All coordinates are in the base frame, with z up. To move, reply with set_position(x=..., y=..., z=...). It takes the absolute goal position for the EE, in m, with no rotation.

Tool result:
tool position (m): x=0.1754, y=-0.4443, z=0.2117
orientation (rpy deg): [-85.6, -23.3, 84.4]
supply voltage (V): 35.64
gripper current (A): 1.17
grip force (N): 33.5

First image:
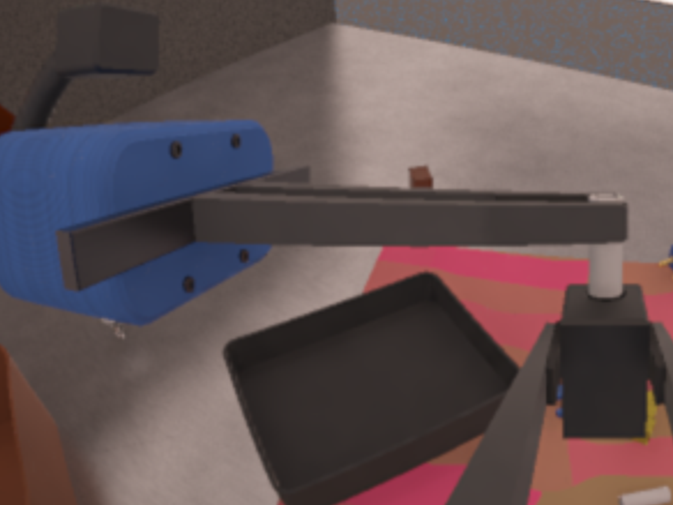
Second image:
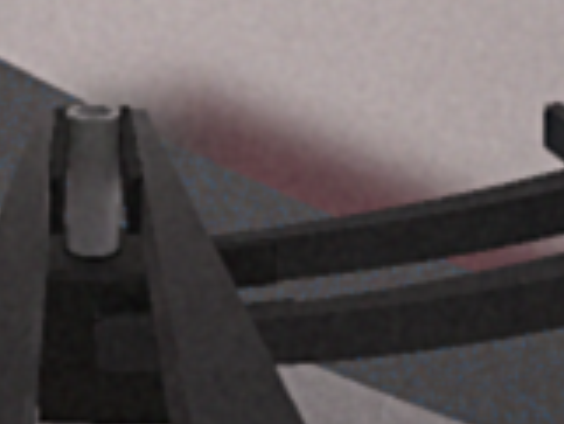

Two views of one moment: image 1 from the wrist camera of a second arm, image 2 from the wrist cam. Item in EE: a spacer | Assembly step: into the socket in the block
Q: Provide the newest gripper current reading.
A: 1.17 A
